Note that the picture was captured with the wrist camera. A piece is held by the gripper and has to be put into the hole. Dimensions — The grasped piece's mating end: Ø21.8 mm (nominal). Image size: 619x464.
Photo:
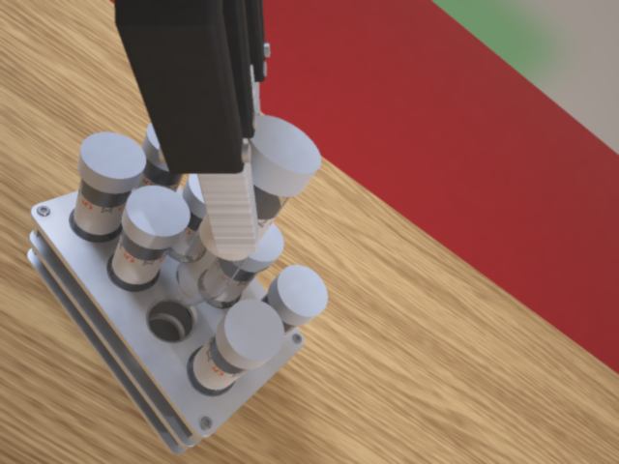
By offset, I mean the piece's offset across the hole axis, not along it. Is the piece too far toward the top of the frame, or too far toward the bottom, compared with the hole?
Too far toward the bottom
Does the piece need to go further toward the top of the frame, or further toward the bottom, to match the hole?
Further toward the top
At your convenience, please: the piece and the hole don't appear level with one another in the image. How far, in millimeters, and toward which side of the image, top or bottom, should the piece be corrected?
Toward the top, 5 mm
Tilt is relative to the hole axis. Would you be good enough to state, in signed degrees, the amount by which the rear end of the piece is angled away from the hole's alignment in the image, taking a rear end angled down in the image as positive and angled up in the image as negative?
-7°
